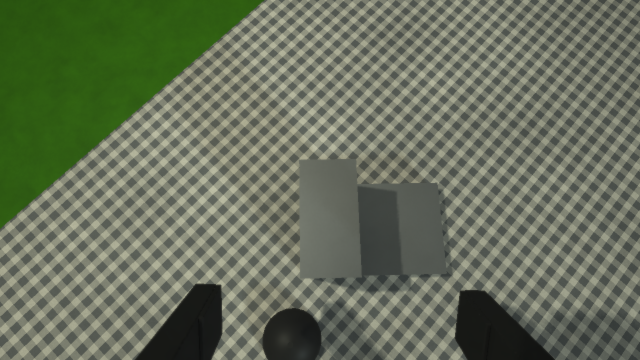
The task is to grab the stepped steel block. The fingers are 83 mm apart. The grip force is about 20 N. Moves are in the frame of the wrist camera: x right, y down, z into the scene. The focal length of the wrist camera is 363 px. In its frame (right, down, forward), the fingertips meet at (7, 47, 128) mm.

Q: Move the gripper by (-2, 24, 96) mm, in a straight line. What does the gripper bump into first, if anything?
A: The table

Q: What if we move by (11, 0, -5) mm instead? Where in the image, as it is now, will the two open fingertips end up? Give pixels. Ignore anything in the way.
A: (252, 314) and (496, 319)

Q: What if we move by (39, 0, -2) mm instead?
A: (333, 311) and (571, 316)

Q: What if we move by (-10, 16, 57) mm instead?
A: (232, 300) and (394, 304)

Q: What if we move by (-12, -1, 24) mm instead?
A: (208, 285) and (406, 290)

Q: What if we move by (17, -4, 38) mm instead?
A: (280, 270) and (461, 275)
